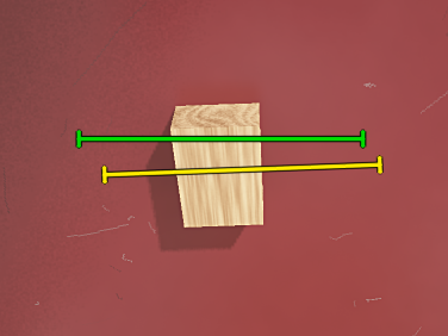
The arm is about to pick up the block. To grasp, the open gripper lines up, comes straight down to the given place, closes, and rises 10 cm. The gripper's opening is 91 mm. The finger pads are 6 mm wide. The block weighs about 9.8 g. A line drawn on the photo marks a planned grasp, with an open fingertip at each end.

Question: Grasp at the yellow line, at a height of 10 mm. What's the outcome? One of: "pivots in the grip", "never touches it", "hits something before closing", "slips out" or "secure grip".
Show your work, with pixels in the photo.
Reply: Open fingertips: [104, 174] and [379, 164]
Way in: clear.
The fingers overlap it by 6 mm from their tips.
Width at the pads: 26 mm
Once gripped, the pads press on it head-on.
Weight: about 9.8 g
Center of mass: [220, 166], 1 mm horizontally from the middle of where it's gripped
The pads can hold that.
Answer: secure grip
